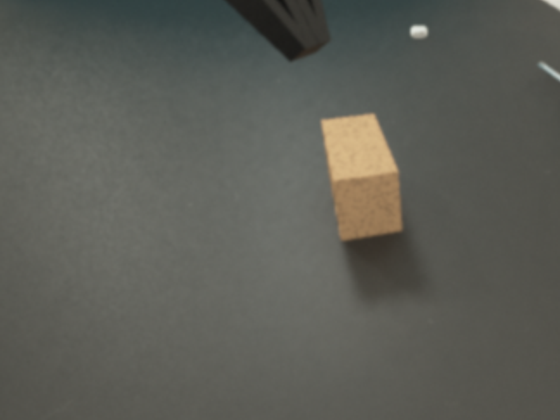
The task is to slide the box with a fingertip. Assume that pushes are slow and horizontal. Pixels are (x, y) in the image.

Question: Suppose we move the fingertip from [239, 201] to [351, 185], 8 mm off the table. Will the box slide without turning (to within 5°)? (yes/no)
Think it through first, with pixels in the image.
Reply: In the image, it goes mostly right.
The center of mass is at [358, 171]. Projected to the push's height, it's at [360, 183].
The push's line passes through the center of mass.
Pushing right, through the center of mass, slides it with almost no turn.
Answer: yes
